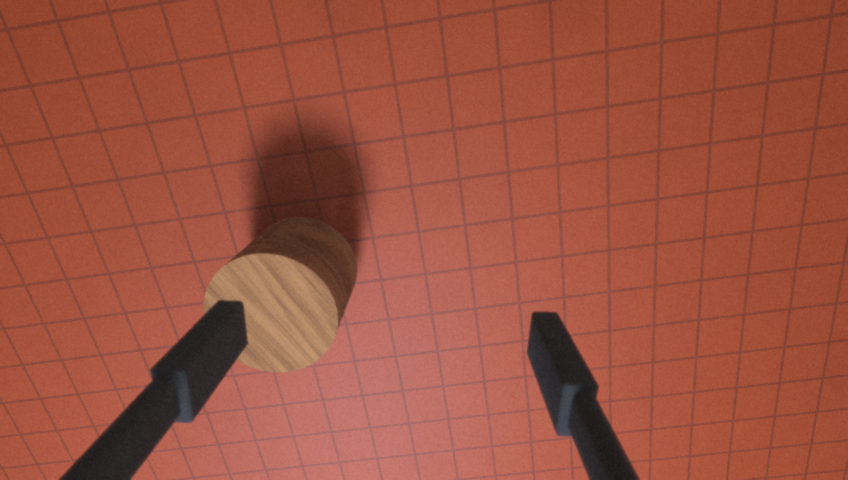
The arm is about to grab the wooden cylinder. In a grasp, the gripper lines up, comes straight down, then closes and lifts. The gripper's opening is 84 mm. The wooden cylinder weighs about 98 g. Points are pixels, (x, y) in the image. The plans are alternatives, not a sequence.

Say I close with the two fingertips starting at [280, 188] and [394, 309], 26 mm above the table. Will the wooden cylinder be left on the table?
Yes.

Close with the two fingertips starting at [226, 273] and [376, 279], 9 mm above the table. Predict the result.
It's held firmly, and lifts cleanly.

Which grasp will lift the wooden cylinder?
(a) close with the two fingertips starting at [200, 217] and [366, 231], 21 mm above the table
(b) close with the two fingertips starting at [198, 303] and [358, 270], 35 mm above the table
(b)

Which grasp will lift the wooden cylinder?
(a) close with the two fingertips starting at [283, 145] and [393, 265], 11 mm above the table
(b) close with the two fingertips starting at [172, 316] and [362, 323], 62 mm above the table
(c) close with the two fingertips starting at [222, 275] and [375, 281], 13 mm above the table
(c)

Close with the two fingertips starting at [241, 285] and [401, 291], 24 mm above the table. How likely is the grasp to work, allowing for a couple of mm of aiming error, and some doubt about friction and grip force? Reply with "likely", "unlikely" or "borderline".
unlikely

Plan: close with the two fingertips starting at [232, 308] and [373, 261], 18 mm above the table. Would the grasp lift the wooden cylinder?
Yes

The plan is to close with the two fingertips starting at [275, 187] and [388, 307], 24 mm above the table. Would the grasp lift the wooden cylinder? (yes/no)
no

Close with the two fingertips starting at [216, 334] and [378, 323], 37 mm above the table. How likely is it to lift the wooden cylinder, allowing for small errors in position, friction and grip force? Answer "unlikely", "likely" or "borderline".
borderline

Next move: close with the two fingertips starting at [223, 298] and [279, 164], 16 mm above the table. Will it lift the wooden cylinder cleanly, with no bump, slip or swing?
No
